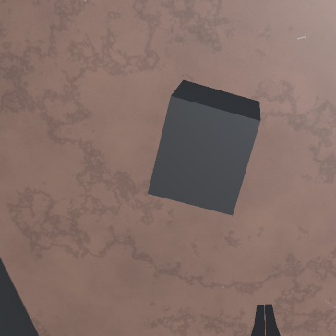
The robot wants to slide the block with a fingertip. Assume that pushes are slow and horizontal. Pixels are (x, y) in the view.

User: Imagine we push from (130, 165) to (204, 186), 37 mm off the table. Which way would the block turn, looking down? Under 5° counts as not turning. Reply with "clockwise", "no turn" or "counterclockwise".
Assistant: counterclockwise
